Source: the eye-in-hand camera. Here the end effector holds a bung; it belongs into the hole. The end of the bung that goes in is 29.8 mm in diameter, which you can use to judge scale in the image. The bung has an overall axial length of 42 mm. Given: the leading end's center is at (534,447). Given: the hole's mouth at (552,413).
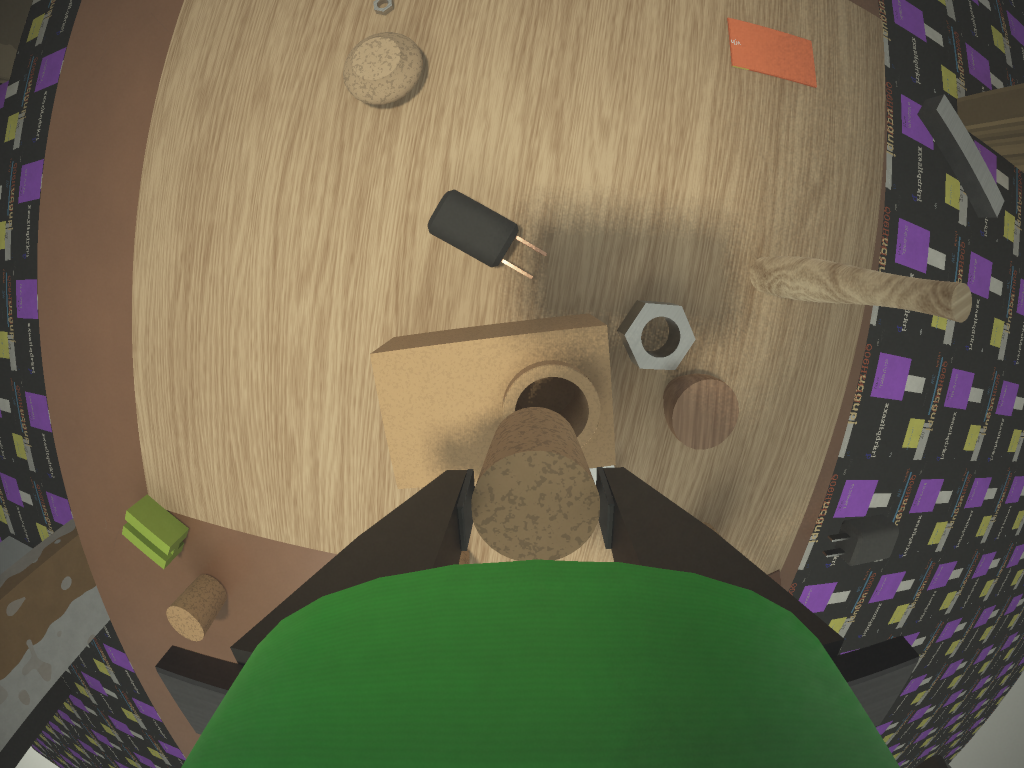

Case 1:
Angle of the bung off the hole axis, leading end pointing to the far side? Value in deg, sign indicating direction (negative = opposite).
1

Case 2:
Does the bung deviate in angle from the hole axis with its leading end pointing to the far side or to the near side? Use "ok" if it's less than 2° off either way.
ok

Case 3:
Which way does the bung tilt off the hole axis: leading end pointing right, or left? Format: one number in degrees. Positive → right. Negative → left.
3

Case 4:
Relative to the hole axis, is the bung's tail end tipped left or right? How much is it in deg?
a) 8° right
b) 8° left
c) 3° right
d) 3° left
d

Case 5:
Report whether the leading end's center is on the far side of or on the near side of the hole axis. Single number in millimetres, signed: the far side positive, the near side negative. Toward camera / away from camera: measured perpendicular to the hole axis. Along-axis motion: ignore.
-4.1

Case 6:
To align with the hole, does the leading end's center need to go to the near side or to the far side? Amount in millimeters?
4.1 mm to the far side

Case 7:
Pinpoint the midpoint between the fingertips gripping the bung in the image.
(535,488)

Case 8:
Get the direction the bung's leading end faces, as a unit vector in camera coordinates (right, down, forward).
[0.02, -0.25, 0.97]

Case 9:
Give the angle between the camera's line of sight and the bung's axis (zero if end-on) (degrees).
22

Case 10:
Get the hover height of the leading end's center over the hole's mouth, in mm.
41.8

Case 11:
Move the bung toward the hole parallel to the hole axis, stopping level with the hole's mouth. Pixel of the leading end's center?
(529,408)
